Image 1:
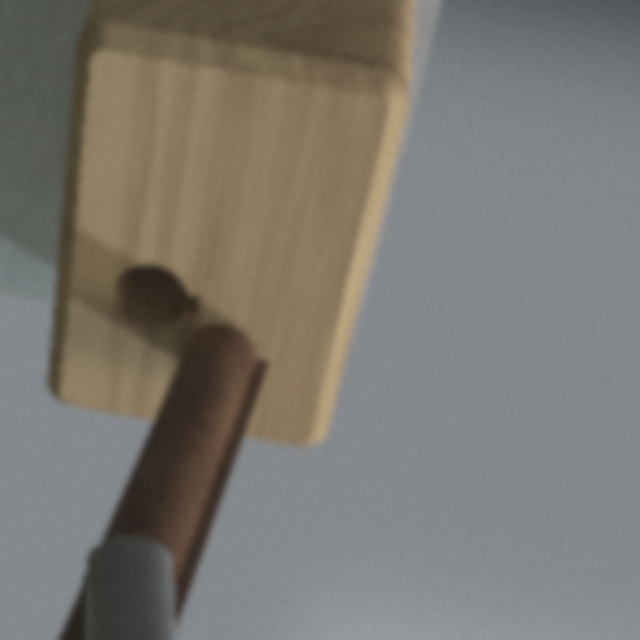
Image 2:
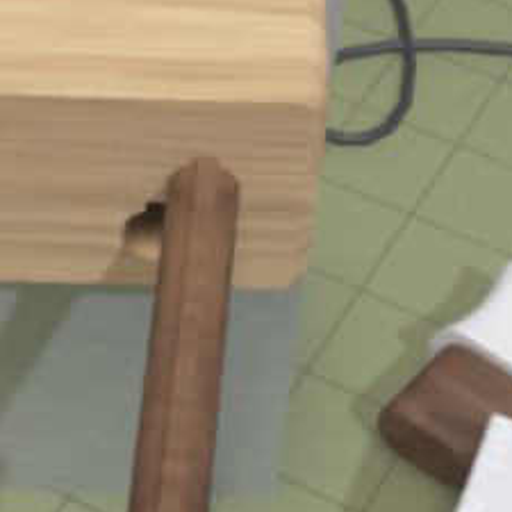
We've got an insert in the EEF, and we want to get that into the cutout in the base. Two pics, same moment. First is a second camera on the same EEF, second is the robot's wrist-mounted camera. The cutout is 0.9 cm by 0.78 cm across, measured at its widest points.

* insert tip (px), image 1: (221, 355)
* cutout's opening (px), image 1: (150, 296)
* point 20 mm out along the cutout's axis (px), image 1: (119, 415)
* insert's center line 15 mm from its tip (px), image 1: (190, 434)
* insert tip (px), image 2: (204, 187)
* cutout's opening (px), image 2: (155, 235)
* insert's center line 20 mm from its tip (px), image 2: (186, 348)
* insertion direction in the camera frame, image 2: [0.04, -0.85, 0.53]
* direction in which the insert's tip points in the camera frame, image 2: [0.10, -0.90, 0.43]
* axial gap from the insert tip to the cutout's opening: 0.8 mm
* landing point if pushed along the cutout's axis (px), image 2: (204, 182)
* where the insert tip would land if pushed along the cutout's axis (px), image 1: (222, 351)
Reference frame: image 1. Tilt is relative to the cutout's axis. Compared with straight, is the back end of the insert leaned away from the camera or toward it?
Toward the camera
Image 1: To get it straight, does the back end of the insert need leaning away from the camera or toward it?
Away from the camera
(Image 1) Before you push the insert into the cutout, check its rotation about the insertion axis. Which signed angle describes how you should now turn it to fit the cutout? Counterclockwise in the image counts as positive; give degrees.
+4°
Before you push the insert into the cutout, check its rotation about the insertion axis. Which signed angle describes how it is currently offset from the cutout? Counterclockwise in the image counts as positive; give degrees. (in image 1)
-4°
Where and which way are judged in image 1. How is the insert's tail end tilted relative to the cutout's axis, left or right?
left
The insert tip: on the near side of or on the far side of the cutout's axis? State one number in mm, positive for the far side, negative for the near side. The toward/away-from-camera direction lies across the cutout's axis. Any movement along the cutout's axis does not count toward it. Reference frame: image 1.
+4.7
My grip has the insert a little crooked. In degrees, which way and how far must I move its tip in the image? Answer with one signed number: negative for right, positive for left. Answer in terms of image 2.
4°
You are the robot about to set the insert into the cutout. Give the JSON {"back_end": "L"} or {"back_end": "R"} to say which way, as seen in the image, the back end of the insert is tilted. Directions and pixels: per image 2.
{"back_end": "L"}
